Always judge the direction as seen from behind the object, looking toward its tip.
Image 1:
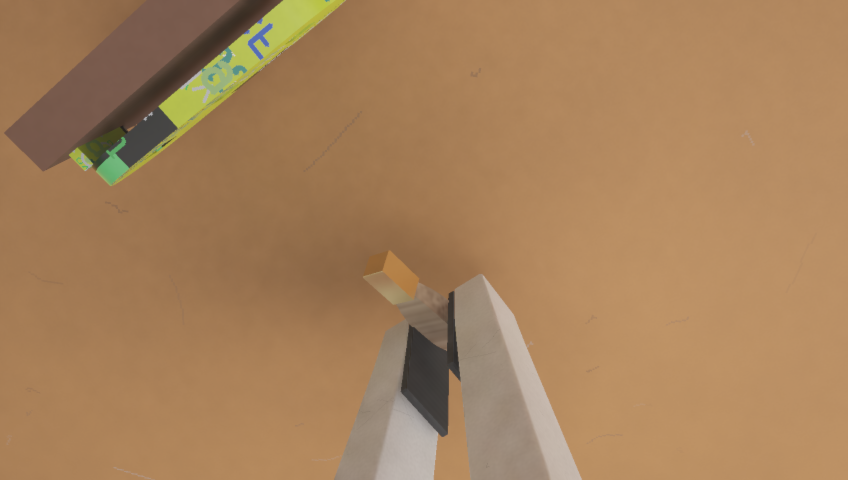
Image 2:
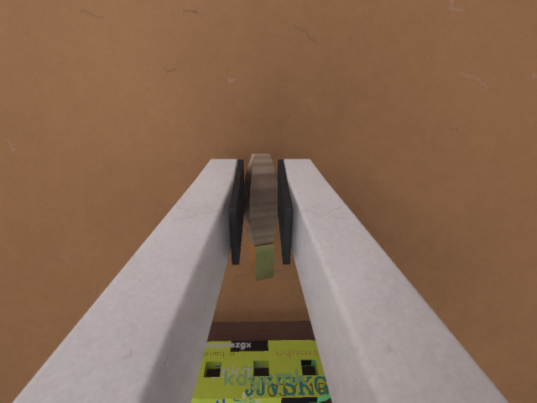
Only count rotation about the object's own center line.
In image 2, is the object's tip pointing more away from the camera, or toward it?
away

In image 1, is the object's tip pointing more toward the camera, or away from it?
toward

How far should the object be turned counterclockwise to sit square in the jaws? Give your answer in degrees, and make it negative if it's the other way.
-22.7
